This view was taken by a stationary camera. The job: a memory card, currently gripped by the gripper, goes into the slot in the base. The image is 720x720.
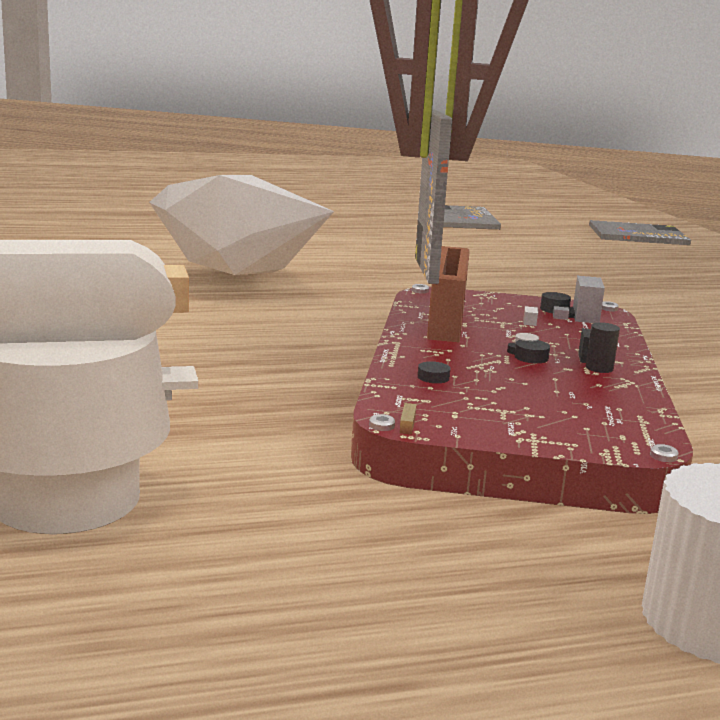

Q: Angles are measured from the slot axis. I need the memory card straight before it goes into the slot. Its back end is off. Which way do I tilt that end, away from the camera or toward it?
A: Toward the camera.
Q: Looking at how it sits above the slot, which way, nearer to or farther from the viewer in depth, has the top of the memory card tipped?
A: Away from the viewer
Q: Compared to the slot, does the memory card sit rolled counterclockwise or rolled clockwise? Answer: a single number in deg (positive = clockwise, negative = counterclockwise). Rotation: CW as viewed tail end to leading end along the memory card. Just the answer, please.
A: -11
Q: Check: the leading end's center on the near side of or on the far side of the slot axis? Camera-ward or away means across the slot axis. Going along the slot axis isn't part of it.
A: near side
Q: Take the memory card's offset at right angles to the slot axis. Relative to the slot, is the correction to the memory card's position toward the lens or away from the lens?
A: Away from the lens
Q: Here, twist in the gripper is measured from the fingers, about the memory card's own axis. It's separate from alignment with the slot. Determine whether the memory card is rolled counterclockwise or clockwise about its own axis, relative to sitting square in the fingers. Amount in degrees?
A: counterclockwise, 11°
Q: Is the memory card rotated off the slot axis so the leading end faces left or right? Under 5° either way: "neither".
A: neither
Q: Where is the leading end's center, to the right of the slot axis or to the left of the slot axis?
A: left
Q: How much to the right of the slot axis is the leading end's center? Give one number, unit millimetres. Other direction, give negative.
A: -5.4
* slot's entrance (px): (452, 261)
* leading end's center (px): (426, 271)
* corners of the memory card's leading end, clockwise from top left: (414, 258), (424, 259), (438, 284), (428, 284)
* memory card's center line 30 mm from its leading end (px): (437, 123)
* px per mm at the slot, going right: 4.6
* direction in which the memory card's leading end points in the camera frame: [-0.06, 0.95, 0.30]
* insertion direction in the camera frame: [-0.06, 0.94, 0.34]
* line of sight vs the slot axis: 76°
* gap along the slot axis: 0.6 mm
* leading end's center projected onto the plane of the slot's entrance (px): (425, 273)
